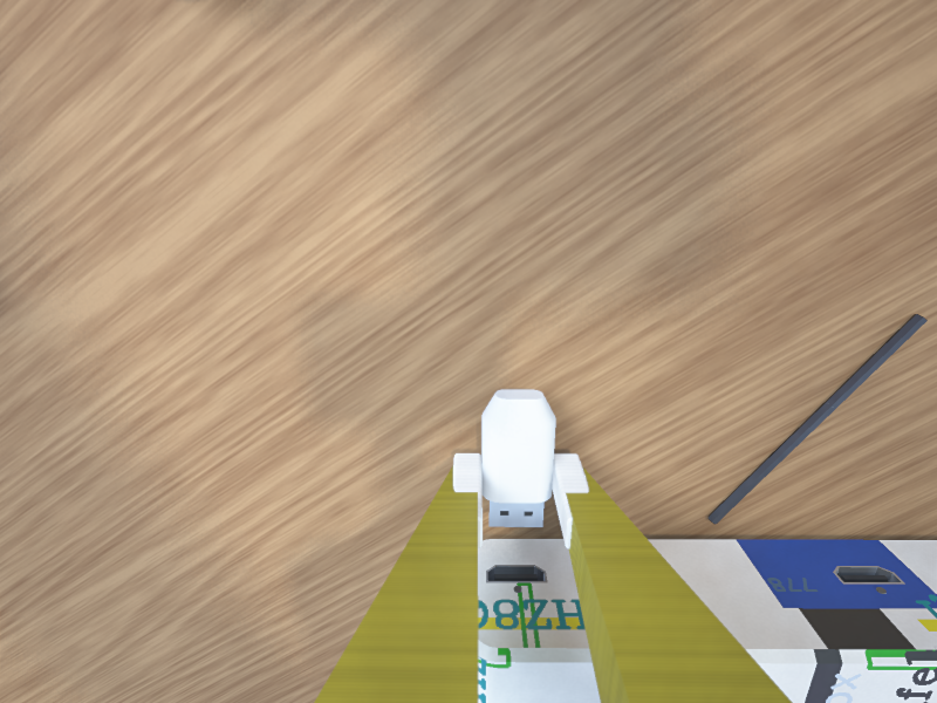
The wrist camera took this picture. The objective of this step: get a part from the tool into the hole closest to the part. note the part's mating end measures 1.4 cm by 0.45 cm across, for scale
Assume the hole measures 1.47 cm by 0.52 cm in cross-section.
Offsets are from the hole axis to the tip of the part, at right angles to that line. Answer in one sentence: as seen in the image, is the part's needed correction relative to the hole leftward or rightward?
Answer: Its needed correction is rightward.

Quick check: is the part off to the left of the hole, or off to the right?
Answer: It's off to the left.

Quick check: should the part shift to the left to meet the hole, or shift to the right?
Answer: It should shift to the right.

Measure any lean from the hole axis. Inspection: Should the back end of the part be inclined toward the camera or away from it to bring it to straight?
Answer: The back end should be inclined 4° toward the camera.

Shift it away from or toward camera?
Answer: Toward

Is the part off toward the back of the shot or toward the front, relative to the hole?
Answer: Toward the back

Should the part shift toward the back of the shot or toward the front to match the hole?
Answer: Toward the front
